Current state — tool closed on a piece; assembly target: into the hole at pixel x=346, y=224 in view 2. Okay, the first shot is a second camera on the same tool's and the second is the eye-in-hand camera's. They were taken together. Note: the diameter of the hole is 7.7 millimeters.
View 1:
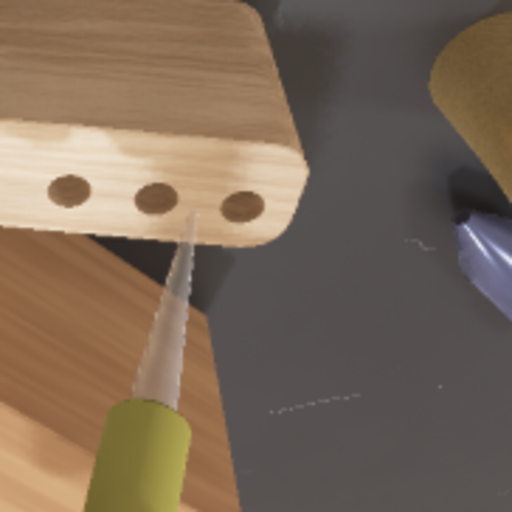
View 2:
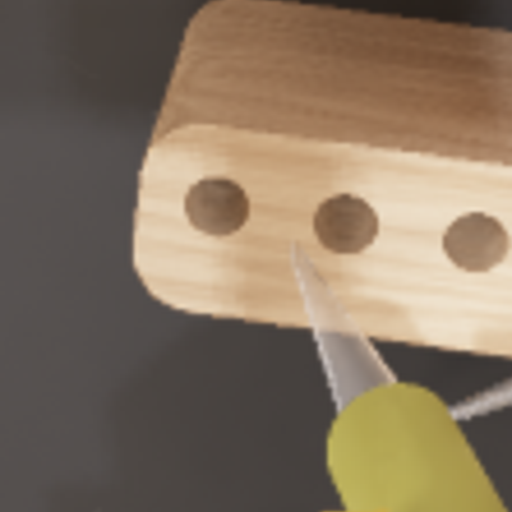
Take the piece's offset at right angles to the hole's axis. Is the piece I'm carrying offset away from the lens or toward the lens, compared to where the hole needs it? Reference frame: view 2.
It's offset away from the lens.

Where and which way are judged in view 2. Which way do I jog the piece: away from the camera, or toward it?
toward

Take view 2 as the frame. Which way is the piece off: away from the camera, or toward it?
away

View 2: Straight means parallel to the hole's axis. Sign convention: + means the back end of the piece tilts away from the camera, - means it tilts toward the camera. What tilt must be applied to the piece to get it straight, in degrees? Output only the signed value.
+4.6

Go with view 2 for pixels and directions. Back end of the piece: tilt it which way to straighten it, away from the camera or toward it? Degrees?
Away from the camera, 4.6°

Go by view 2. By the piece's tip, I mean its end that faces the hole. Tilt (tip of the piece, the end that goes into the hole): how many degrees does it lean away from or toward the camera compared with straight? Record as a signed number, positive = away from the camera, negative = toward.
4.6°

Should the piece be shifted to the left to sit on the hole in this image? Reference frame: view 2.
No

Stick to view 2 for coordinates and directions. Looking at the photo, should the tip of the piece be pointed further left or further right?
It should be pointed further right.

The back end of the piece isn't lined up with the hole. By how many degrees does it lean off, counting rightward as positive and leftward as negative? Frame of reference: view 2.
+14.9°

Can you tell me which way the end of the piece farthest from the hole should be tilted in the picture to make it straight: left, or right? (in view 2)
Left
